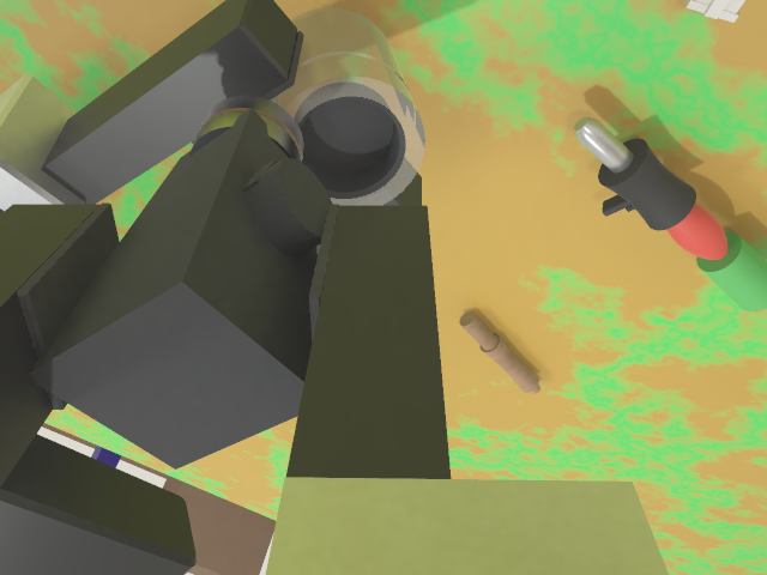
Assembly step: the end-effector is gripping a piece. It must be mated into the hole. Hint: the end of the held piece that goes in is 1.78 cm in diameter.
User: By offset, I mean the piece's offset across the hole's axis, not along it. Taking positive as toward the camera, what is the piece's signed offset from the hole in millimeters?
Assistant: +6.1 mm

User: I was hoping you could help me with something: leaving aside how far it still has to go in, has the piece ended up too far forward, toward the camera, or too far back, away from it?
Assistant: forward

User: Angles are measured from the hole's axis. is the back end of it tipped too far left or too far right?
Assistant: left

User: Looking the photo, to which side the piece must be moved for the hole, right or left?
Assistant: Right

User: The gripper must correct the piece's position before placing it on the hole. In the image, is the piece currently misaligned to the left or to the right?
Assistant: To the left

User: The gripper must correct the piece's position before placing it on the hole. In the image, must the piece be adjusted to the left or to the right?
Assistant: To the right
